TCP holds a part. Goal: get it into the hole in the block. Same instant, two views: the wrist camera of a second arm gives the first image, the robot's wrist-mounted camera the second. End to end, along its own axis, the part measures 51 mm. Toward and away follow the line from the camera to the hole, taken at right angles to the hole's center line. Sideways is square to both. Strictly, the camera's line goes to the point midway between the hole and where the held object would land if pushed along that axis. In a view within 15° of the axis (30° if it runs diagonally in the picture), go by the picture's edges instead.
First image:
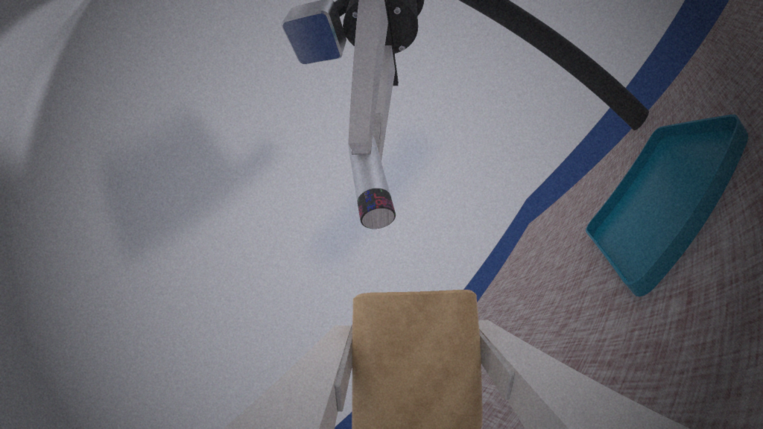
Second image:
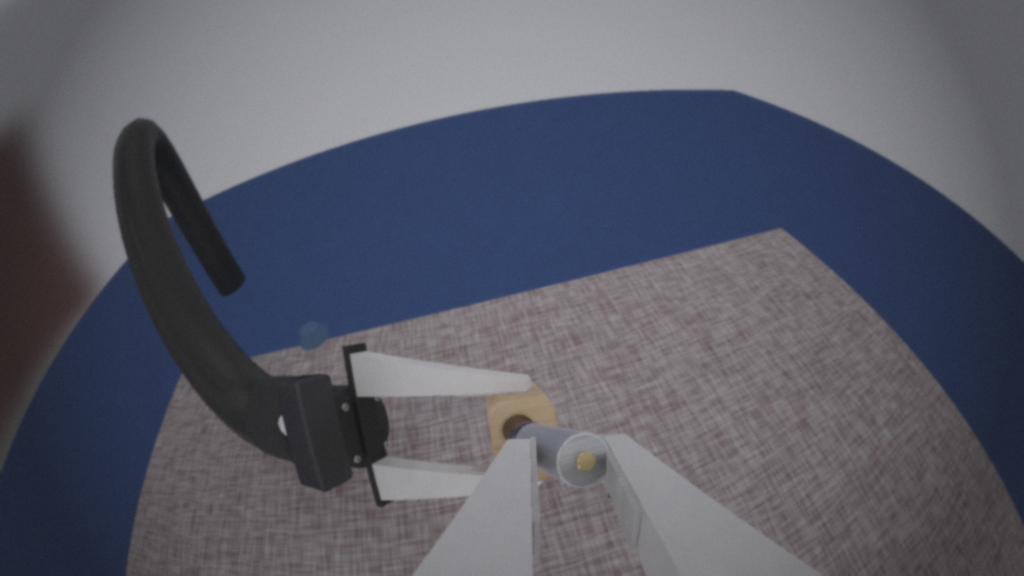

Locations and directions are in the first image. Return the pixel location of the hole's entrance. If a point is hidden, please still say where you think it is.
(396, 298)

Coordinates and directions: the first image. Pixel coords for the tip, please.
(378, 219)

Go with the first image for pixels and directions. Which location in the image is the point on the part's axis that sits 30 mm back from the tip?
(367, 168)

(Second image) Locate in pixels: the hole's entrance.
(519, 431)

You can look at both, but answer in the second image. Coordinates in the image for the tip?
(526, 440)

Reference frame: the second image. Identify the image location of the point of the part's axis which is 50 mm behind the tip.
(584, 460)

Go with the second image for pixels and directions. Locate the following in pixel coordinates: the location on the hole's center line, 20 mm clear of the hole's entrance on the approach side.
(524, 445)

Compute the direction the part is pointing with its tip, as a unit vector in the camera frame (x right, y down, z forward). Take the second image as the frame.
[-0.24, 0.28, 0.93]

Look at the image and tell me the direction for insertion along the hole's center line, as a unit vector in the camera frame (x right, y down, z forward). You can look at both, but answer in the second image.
[-0.09, 0.09, 0.99]

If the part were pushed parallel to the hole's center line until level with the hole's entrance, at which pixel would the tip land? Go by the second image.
(517, 418)

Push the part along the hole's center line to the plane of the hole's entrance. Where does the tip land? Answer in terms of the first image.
(378, 298)

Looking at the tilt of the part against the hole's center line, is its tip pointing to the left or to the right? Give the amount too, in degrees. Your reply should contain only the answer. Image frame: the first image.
right, 10°

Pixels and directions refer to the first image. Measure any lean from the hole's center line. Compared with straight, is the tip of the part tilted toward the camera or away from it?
The tip is tilted 11° toward the camera.

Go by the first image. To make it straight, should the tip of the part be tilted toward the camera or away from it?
The tip should be tilted 11° away from the camera.

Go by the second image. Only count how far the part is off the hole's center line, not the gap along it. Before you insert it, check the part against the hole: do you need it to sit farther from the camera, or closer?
Farther

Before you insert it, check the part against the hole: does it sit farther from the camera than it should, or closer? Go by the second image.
Closer
